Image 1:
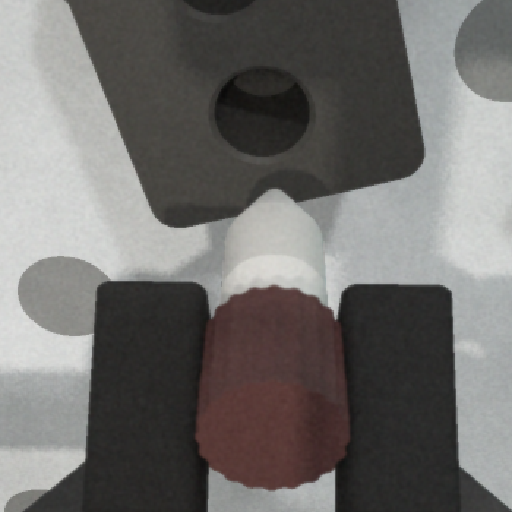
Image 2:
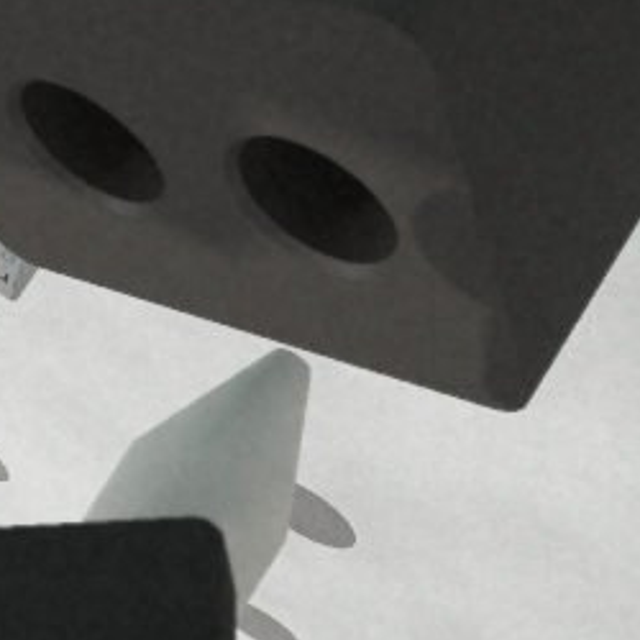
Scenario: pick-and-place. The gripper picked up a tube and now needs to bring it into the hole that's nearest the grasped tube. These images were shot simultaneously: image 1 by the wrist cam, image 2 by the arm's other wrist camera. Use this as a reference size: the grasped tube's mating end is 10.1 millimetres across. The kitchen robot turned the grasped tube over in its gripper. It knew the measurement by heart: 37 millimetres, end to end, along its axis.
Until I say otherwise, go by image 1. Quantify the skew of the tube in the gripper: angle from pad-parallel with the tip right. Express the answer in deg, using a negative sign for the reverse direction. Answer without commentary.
0
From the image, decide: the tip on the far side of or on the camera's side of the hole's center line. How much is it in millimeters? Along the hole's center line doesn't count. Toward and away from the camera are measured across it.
4.5 mm to the far side
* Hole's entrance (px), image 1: (261, 116)
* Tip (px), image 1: (274, 198)
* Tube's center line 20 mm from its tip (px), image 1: (273, 312)
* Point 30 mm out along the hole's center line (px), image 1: (256, 273)
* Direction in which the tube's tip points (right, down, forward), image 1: [0.01, -0.67, 0.74]
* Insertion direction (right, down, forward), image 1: [0.01, -0.67, 0.74]
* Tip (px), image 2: (292, 362)
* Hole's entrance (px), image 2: (311, 210)
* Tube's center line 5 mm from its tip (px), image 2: (246, 433)
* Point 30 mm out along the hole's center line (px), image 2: (37, 631)
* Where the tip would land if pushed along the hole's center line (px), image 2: (379, 225)
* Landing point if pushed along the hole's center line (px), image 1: (275, 153)
